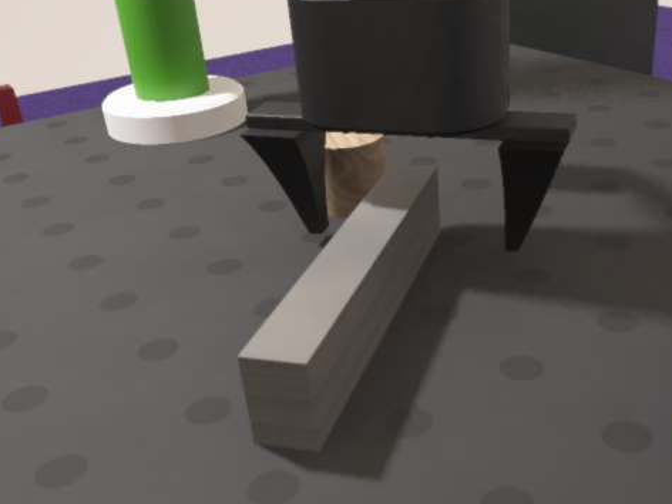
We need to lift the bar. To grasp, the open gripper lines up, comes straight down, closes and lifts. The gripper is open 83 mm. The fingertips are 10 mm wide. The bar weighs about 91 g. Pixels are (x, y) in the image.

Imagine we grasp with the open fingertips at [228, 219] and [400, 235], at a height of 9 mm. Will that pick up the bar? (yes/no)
no
